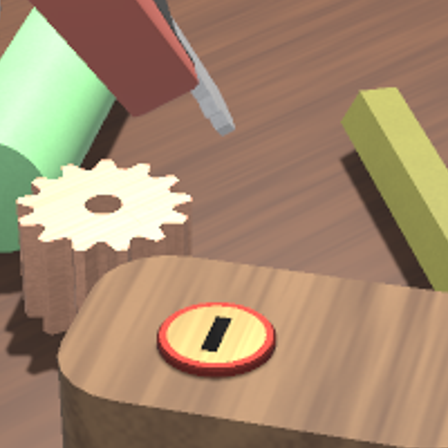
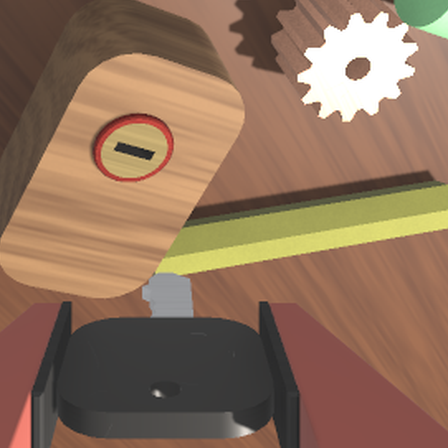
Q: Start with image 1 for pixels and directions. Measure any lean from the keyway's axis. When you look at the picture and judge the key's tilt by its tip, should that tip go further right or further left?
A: The tip should go further left.
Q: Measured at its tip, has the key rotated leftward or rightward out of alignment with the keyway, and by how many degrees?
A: Rightward, 24°
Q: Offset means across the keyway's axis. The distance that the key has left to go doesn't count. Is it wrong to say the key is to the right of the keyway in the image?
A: No
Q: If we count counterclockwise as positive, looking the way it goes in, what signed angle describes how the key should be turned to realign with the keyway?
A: -24°
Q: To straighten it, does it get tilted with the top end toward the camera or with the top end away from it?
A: Top away
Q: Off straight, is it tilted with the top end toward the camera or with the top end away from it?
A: Top toward
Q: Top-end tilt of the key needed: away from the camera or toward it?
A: The top end needs tilting 18° away from the camera.
